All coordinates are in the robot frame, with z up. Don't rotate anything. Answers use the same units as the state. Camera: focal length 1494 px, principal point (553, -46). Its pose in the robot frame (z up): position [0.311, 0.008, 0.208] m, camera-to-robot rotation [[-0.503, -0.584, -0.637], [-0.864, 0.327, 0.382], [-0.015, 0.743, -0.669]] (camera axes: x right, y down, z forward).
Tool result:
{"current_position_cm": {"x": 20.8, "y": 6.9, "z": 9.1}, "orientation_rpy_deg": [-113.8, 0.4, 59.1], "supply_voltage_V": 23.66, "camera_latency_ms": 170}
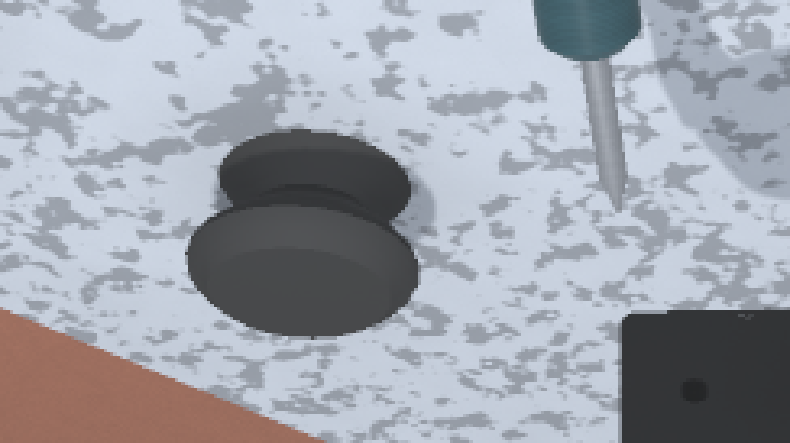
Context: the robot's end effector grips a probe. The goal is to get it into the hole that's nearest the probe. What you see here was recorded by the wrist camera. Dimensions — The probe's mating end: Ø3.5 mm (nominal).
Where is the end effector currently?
{"x": 20.8, "y": 6.9, "z": 9.1}

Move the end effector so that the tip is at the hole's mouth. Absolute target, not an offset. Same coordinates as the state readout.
{"x": 17.9, "y": 7.3, "z": 10.1}

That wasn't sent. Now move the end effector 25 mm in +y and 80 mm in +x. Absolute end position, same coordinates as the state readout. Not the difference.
{"x": 28.8, "y": 9.4, "z": 9.1}
